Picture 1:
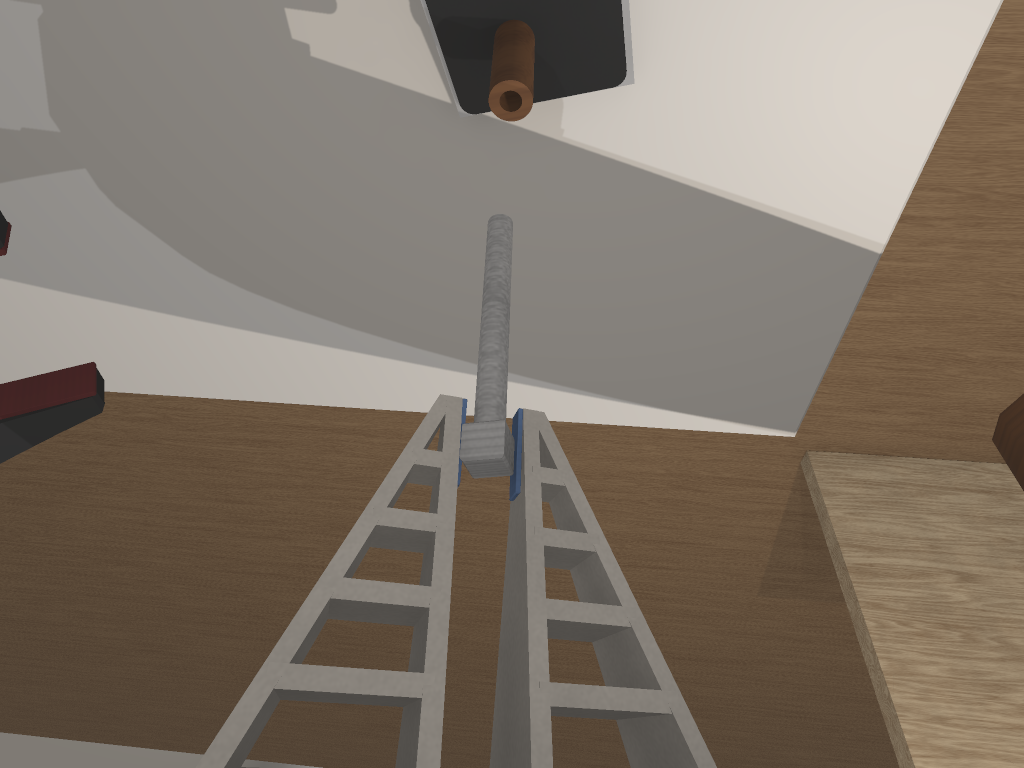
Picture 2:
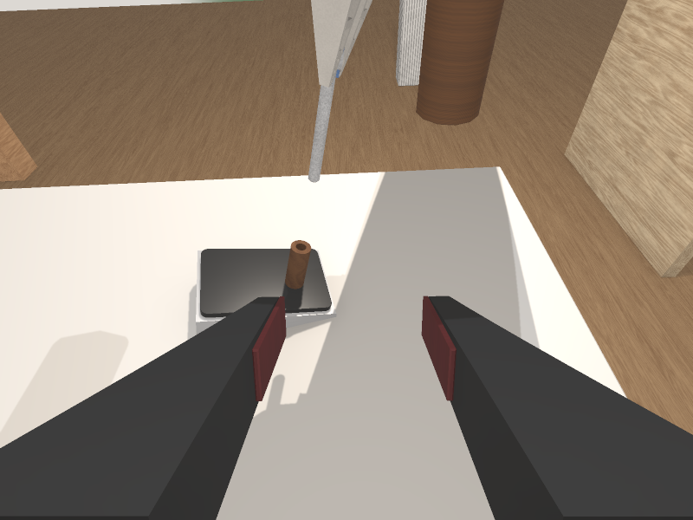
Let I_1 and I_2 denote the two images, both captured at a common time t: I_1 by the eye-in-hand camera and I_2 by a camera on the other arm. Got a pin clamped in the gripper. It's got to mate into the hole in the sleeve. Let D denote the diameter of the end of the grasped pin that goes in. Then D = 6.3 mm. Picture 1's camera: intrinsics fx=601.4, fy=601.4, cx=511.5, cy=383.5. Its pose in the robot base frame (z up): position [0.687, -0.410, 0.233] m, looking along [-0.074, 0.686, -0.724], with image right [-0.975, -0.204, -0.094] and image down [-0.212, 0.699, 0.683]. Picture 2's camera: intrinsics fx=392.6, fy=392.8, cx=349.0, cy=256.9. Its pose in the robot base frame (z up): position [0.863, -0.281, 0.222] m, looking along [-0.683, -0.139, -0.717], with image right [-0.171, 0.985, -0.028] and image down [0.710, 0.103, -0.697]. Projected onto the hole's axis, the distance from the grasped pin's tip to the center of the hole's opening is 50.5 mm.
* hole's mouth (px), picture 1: x=510, y=101
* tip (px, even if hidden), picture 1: x=500, y=221
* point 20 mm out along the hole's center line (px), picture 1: x=508, y=144
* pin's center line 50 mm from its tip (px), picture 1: x=491, y=388
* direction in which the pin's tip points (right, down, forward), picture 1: [0.03, -0.83, 0.56]
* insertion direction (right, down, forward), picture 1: [0.04, -0.85, 0.53]
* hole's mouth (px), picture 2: x=301, y=246
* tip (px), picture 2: x=313, y=180
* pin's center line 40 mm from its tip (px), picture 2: x=324, y=109
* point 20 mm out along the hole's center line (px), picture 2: x=305, y=222
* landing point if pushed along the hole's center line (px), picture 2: x=300, y=247
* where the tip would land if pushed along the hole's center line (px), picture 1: x=508, y=100
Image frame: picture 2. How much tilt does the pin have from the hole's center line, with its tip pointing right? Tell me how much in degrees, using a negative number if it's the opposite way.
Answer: 2.1
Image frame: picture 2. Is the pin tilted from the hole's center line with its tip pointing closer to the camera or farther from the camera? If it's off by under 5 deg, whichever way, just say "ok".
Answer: ok
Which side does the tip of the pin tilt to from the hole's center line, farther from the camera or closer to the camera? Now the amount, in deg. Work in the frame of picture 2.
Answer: closer, 0.5 deg
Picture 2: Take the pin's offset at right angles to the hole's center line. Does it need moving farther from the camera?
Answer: Yes.
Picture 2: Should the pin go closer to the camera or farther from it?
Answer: Farther
